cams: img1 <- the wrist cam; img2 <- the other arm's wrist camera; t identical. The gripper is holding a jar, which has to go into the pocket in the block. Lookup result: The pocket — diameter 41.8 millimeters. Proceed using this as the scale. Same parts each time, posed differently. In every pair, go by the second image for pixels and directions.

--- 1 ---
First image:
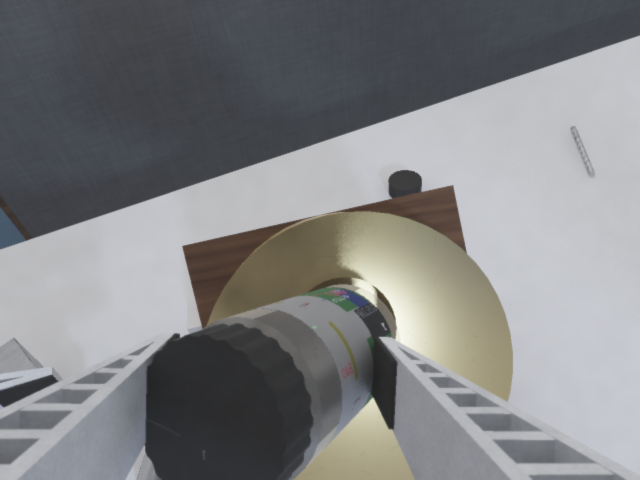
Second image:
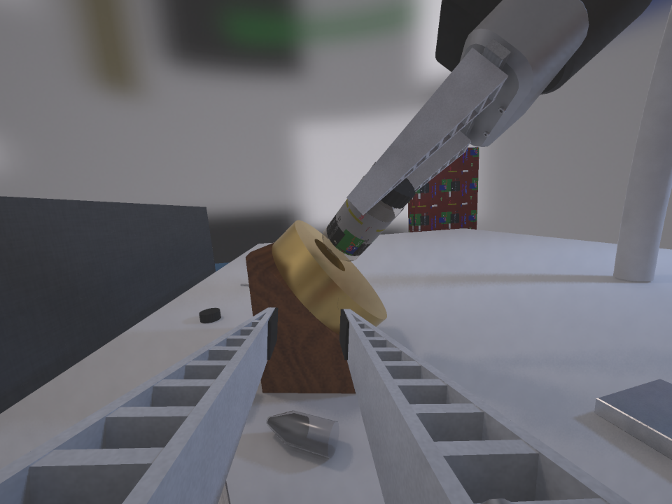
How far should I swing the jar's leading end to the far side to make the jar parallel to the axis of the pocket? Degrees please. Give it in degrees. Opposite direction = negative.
-29.1
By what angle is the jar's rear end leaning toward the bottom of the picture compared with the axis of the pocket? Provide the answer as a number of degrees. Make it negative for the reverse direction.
-5.5
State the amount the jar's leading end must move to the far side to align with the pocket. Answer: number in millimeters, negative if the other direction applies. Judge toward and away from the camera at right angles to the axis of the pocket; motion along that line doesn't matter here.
0.6
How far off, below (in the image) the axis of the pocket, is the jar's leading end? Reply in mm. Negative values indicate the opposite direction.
-0.1
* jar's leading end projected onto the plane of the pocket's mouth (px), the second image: (329, 254)
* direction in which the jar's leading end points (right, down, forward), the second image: [-0.49, 0.59, 0.64]
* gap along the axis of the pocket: 13.6 mm

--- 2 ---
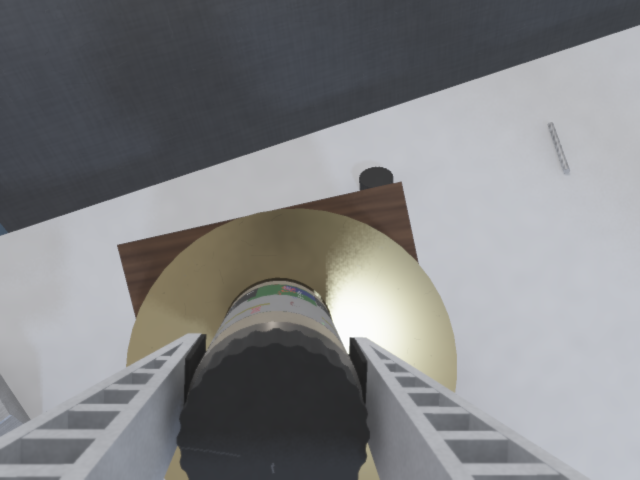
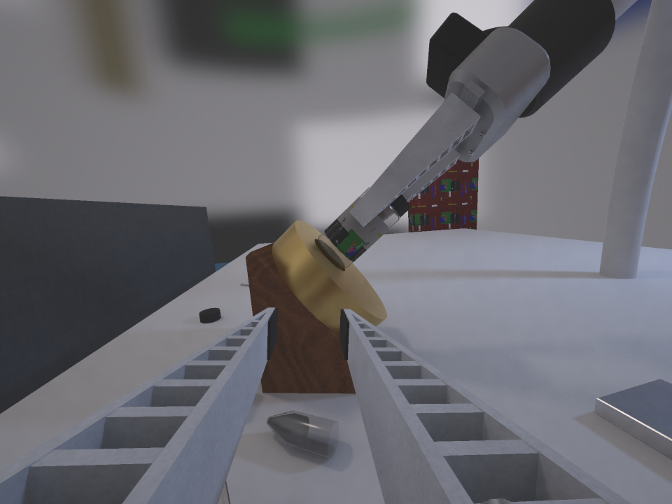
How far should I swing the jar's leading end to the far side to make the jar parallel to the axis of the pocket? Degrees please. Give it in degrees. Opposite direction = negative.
0.0
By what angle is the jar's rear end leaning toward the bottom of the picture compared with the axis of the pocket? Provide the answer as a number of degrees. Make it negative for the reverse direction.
0.0
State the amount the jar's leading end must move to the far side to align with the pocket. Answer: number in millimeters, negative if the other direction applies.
0.0
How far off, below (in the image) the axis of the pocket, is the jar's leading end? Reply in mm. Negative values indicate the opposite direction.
0.0
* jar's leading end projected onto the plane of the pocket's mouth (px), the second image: (330, 254)
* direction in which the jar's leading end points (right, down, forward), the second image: [-0.71, 0.67, 0.19]
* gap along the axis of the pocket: 2.1 mm

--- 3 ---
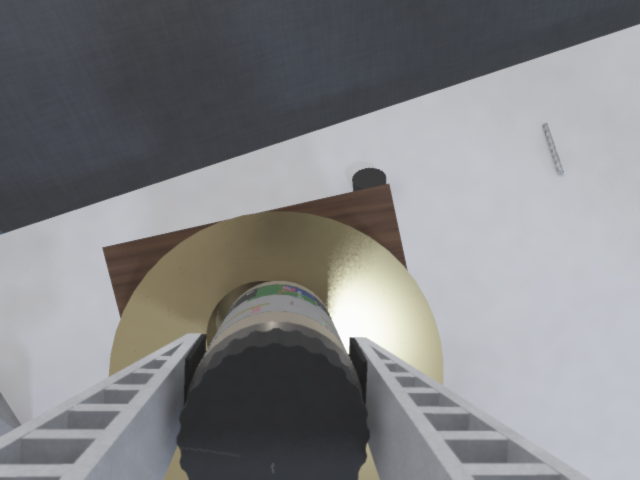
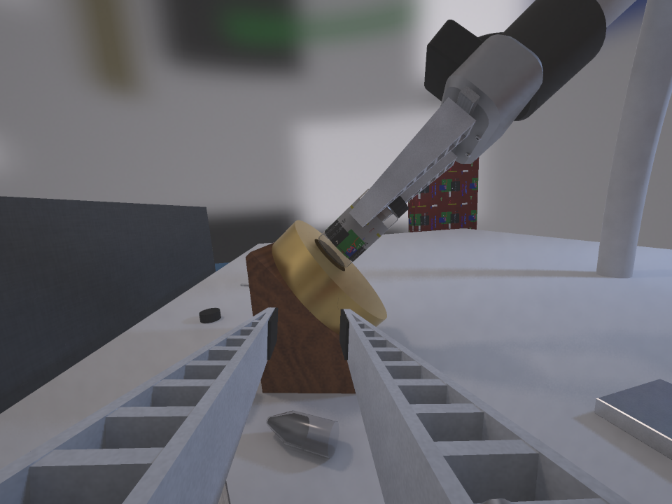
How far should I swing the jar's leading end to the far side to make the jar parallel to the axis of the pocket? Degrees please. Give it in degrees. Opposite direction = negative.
0.0
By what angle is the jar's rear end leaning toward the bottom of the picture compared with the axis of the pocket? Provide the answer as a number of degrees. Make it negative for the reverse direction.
0.0
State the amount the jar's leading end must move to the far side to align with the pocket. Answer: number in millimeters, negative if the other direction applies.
-5.8
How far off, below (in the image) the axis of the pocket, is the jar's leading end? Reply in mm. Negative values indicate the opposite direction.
-0.1
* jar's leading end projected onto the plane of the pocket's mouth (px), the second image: (330, 254)
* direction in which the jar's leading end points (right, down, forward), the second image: [-0.71, 0.67, 0.19]
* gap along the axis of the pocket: 1.2 mm

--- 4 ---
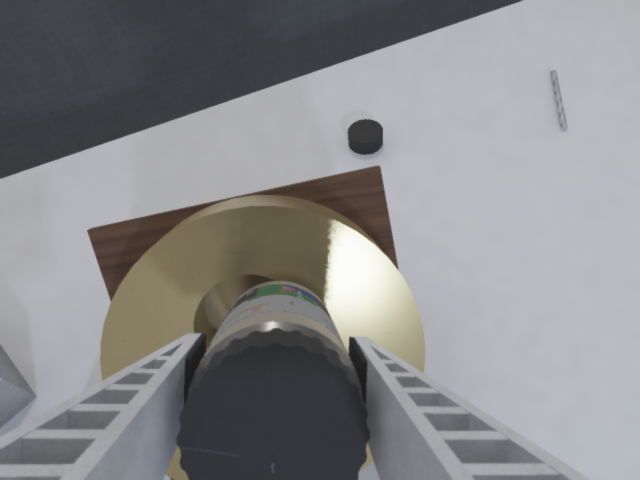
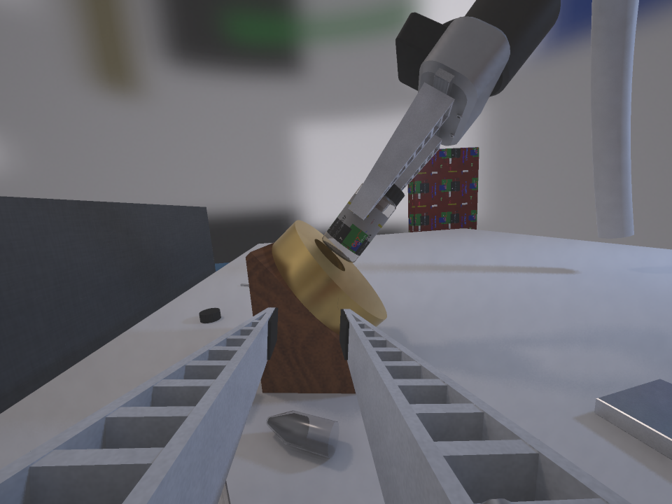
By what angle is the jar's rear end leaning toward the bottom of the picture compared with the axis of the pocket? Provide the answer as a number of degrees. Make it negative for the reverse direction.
-9.5
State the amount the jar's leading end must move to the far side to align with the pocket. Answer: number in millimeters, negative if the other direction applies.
-10.8
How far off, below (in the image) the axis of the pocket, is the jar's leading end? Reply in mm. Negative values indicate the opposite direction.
2.5
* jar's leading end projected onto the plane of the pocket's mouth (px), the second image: (333, 255)
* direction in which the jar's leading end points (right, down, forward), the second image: [-0.59, 0.79, 0.16]
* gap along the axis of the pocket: 5.5 mm

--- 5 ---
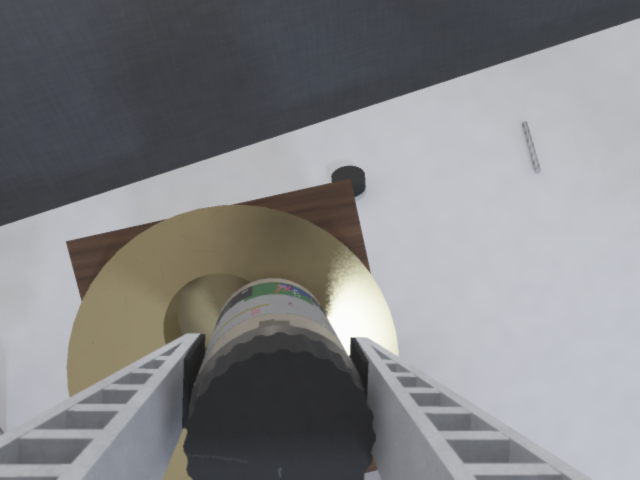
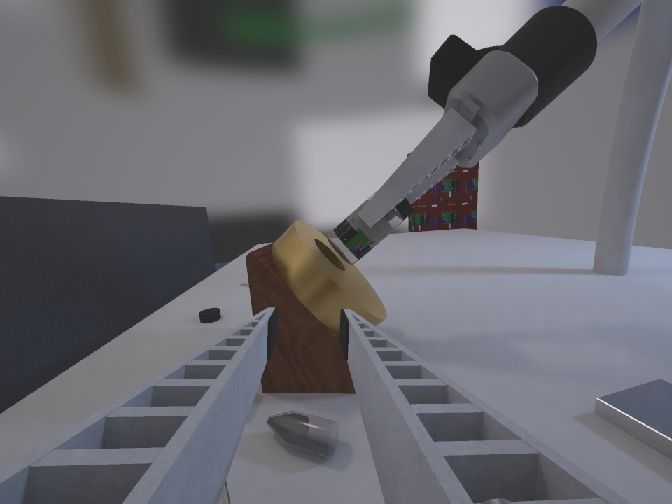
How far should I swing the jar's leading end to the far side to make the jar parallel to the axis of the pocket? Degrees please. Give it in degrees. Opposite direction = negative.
2.4
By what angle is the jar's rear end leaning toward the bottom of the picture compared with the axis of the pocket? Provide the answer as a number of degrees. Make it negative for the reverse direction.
2.1
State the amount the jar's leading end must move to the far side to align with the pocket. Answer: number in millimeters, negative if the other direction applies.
-19.6
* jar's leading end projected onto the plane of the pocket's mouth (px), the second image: (335, 254)
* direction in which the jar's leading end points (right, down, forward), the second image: [-0.74, 0.65, 0.15]
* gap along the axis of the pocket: 5.5 mm

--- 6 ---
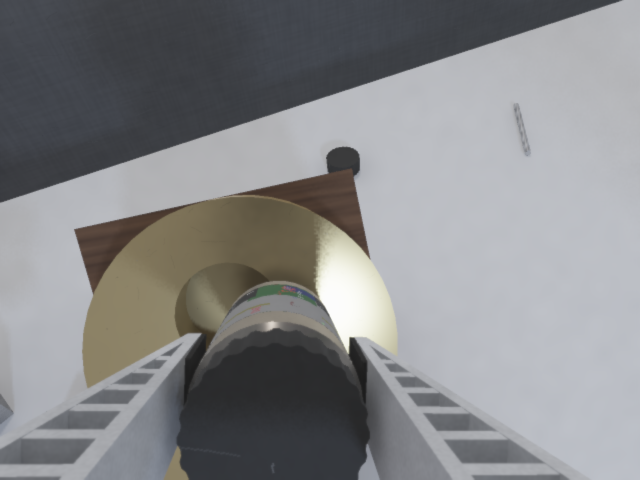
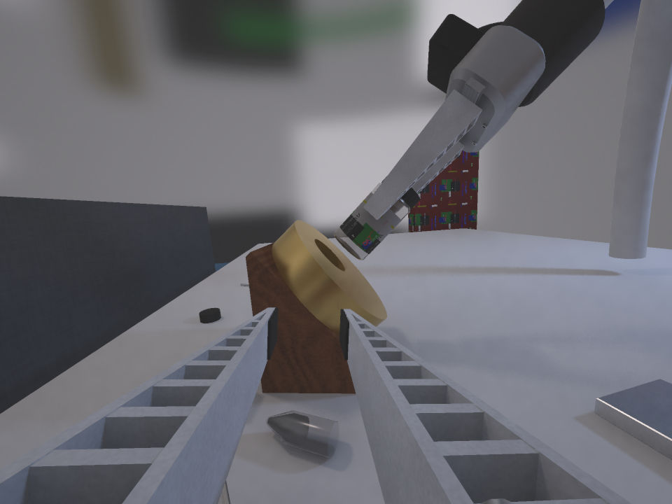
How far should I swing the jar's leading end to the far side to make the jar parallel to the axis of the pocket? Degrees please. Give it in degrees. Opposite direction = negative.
-1.2
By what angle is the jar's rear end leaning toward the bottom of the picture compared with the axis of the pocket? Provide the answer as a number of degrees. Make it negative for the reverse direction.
-3.7
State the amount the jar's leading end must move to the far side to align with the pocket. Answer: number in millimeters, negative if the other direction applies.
-18.6
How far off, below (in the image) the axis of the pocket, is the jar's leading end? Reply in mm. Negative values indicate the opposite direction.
6.7
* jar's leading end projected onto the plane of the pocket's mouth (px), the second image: (337, 257)
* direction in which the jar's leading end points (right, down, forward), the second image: [-0.66, 0.72, 0.21]
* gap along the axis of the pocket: 14.9 mm
